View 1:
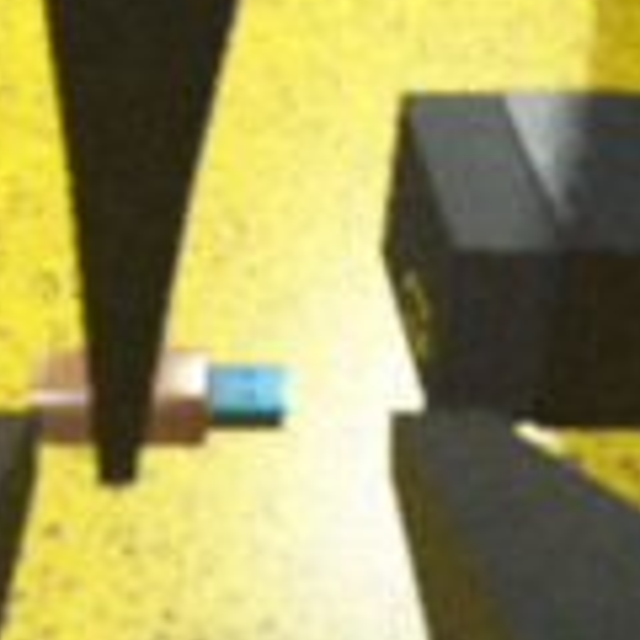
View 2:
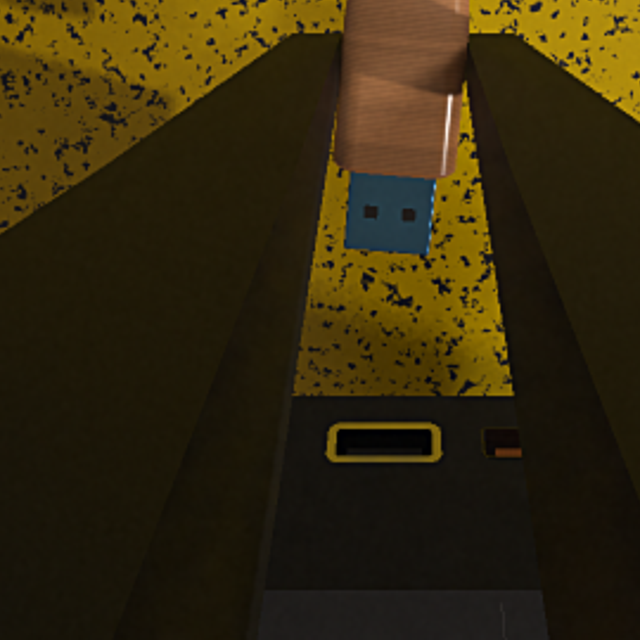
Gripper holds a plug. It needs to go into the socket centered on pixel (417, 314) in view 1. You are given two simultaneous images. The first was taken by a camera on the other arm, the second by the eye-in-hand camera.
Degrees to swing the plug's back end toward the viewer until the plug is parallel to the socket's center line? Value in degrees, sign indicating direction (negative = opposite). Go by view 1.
6
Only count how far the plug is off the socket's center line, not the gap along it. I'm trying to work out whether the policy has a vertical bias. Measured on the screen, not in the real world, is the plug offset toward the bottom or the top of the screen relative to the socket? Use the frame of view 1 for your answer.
Bottom
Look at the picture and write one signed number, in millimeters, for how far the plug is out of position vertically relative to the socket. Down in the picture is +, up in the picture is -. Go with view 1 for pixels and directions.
+12.7 mm
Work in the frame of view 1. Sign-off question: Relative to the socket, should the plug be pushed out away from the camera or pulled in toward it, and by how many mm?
In toward the camera, 9.4 mm
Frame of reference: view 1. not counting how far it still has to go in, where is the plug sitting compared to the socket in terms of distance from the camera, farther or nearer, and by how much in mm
farther, 9.4 mm
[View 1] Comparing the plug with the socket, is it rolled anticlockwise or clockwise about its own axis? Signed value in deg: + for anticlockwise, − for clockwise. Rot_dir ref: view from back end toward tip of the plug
0
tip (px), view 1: (285, 396)
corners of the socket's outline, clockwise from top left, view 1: (411, 277), (426, 324), (422, 351), (408, 304)
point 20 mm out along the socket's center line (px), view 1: (285, 313)
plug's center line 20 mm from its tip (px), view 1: (156, 397)
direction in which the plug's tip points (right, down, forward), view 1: [1.00, 0.00, -0.02]
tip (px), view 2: (386, 245)
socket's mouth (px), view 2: (384, 442)
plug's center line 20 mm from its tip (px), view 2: (398, 108)
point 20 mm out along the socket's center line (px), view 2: (383, 299)
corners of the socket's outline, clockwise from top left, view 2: (337, 429), (431, 429), (433, 456), (334, 456)
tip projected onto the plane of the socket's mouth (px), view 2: (386, 365)
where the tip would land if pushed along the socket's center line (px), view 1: (404, 397)
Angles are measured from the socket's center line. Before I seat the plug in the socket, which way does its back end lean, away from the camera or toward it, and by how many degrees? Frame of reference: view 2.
Away from the camera, by 4 degrees.
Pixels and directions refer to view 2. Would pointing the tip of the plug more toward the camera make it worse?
Yes
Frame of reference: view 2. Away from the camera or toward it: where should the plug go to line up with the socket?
Toward it
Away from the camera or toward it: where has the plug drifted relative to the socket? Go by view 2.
Away from it
